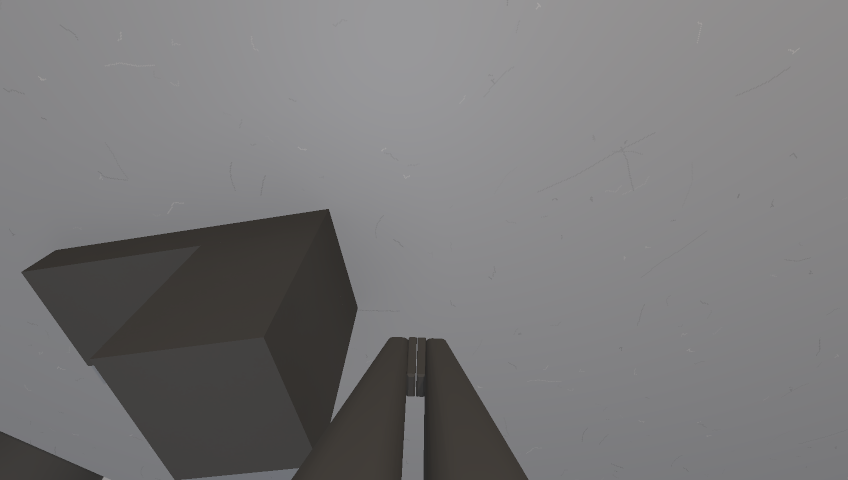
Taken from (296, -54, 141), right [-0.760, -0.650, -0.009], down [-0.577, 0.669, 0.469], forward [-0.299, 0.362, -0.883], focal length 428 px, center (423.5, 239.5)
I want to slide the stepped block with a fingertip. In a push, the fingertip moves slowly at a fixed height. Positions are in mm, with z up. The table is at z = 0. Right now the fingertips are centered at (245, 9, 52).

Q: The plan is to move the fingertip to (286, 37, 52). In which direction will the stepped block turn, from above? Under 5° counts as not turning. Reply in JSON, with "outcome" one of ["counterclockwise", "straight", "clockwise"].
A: {"outcome": "counterclockwise"}

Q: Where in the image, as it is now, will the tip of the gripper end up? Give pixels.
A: (234, 333)

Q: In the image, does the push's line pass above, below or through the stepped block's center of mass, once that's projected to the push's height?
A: Above it

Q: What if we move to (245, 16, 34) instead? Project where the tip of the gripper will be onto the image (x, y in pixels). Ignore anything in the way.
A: (404, 319)

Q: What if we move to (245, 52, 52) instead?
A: (327, 427)

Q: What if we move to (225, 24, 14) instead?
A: (436, 326)

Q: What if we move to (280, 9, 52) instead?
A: (309, 276)

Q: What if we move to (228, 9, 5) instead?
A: (454, 283)

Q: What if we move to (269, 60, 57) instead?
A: (241, 417)

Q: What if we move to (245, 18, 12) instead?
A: (403, 285)
